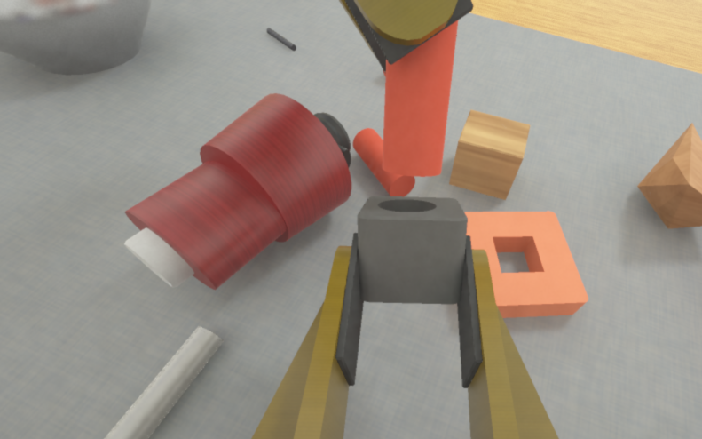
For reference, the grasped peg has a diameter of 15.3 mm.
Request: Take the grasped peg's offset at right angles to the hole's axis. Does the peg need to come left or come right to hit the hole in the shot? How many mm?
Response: Left, 1.0 mm
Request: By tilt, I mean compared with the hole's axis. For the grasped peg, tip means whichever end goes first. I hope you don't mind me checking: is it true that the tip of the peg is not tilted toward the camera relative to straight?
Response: Yes
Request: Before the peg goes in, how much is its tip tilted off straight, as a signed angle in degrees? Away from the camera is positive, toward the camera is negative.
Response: +4°
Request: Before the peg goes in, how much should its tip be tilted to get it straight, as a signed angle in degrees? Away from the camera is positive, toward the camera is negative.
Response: -4°
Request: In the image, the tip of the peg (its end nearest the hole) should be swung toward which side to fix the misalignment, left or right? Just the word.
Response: right
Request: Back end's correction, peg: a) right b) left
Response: b
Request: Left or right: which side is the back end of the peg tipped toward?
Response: Right
